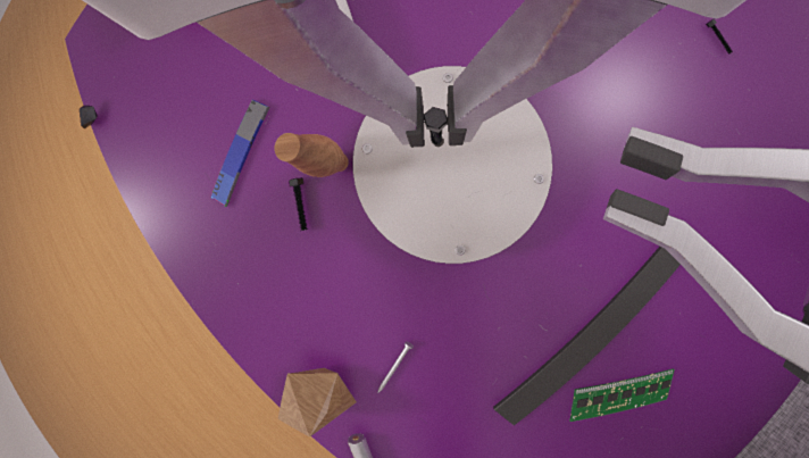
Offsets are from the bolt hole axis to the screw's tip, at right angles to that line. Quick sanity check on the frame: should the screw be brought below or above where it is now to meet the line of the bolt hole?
Above
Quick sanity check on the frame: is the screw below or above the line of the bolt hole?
Below
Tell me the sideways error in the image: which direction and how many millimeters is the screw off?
Left, 1.2 mm
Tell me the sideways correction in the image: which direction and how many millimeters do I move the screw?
Right, 1.2 mm
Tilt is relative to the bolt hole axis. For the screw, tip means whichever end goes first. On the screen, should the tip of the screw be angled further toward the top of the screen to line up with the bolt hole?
Yes
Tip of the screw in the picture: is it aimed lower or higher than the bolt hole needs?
lower
